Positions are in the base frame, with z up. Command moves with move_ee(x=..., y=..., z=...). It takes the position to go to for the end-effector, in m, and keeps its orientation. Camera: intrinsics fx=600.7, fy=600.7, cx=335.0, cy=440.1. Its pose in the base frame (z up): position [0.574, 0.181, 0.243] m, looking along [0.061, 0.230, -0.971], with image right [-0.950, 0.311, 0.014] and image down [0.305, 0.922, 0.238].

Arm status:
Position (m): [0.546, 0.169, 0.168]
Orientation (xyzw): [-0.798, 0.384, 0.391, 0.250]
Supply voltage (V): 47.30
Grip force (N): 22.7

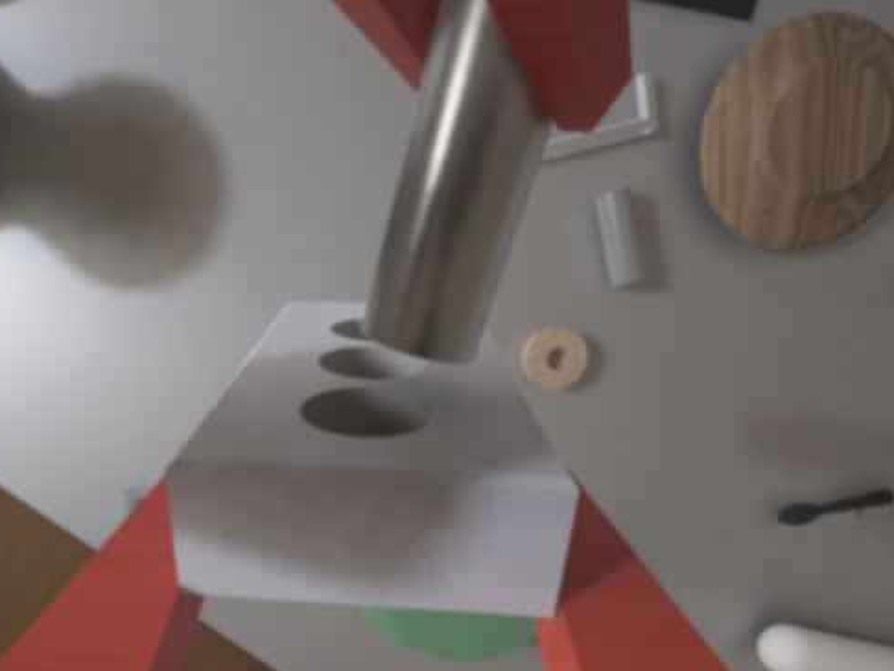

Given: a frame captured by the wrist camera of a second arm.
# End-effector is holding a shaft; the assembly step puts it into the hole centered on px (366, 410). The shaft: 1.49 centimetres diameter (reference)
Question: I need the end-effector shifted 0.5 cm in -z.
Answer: move_ee(x=0.546, y=0.169, z=0.163)

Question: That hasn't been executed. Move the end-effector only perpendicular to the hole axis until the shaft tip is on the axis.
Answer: move_ee(x=0.553, y=0.168, z=0.176)
